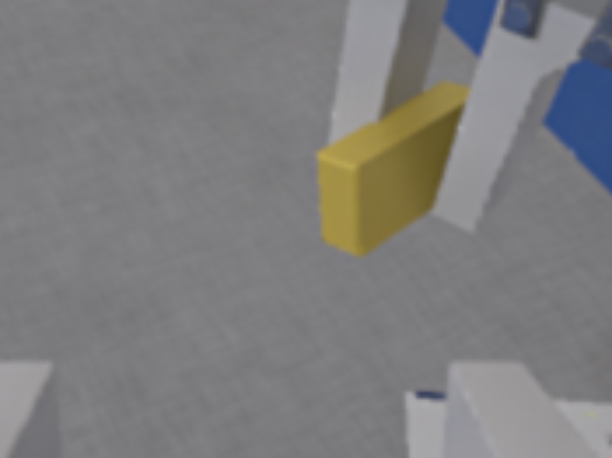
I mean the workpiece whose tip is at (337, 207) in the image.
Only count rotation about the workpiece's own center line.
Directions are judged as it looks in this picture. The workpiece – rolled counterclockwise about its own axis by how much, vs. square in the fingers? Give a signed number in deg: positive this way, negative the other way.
16
